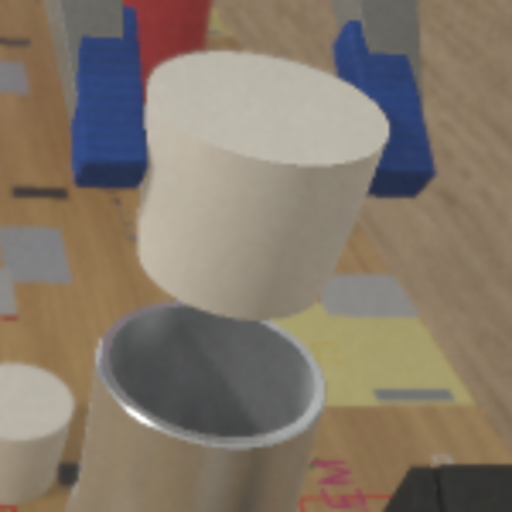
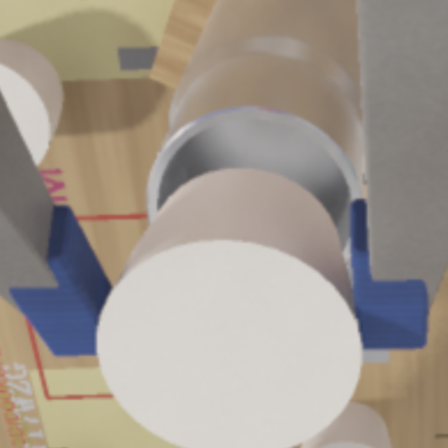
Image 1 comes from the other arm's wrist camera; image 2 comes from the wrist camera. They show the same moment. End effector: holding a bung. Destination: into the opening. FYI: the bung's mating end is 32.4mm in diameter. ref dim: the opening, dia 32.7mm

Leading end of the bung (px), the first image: (231, 261)
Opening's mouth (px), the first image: (212, 366)
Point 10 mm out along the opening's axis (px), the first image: (222, 314)
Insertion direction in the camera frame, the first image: [-0.13, 0.89, 0.43]
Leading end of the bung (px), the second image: (246, 255)
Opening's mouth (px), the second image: (255, 212)
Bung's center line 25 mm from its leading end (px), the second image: (231, 347)
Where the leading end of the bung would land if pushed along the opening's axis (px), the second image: (256, 204)
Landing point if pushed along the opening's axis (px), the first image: (211, 360)

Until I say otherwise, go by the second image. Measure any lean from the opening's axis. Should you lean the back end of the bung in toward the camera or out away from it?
toward

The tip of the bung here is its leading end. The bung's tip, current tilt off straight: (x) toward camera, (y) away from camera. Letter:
x

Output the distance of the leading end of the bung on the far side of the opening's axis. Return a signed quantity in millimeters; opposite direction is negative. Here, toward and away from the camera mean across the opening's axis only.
-1.5

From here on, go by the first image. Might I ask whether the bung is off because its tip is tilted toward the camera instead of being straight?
No

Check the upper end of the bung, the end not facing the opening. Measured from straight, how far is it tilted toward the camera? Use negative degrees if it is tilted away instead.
2°
